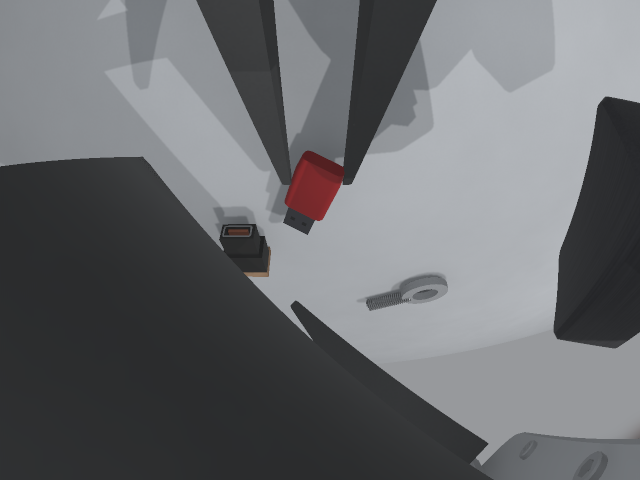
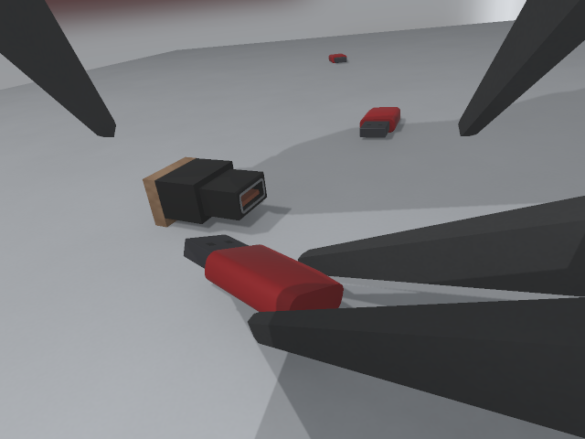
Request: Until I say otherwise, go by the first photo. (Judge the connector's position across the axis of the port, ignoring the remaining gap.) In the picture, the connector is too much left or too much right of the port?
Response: Too much right
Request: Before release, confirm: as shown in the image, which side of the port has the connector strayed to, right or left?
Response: Right
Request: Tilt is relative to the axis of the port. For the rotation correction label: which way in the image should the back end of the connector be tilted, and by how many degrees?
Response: Left, 17°
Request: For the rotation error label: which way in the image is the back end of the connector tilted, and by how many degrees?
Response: Right, 17°
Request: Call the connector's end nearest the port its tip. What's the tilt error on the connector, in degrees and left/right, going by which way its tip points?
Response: 17° left
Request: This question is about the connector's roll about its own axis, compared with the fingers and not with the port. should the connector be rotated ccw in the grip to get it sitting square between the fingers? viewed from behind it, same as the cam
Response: yes
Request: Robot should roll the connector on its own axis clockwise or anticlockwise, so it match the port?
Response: anticlockwise
